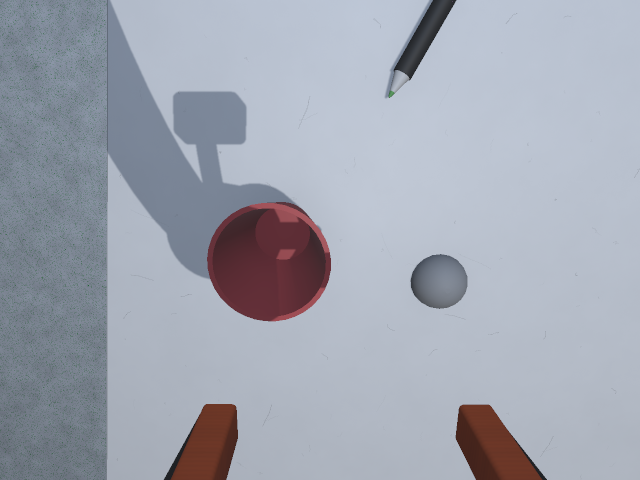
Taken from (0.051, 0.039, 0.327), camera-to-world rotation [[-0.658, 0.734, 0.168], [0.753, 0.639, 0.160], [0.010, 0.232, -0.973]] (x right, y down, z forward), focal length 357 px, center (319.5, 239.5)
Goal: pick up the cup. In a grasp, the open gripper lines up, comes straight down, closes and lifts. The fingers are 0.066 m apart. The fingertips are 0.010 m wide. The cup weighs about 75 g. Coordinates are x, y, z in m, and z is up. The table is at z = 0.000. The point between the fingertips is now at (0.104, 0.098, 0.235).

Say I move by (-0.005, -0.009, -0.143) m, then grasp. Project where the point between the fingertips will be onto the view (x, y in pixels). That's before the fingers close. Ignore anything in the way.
(325, 257)

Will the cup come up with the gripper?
Yes.

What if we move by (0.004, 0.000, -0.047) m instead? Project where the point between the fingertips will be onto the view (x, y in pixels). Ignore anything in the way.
(331, 349)

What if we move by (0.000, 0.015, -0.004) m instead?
(382, 438)
